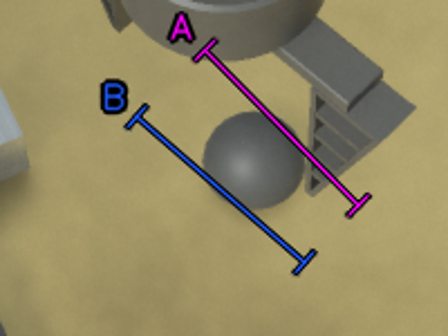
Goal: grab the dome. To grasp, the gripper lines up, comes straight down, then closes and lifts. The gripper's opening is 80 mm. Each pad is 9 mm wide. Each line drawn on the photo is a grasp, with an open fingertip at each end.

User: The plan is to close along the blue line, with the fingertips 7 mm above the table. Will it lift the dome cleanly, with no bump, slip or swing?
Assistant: No.
